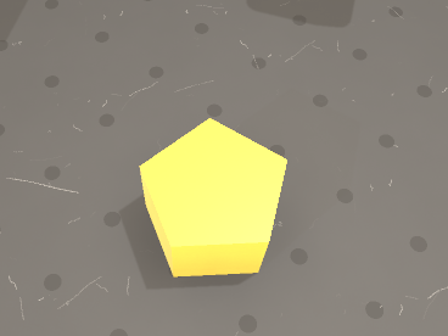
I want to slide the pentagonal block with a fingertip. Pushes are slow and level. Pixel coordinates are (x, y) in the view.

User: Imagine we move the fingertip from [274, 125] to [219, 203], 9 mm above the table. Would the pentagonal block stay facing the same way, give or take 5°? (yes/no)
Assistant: yes
